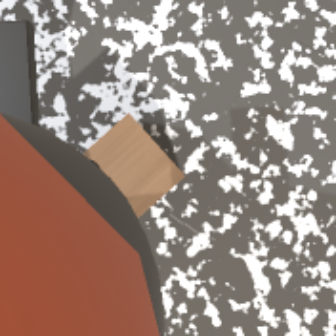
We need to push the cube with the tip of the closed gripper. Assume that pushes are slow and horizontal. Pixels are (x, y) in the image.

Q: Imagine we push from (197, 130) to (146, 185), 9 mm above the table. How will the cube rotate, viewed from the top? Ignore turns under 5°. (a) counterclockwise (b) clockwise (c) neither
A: b
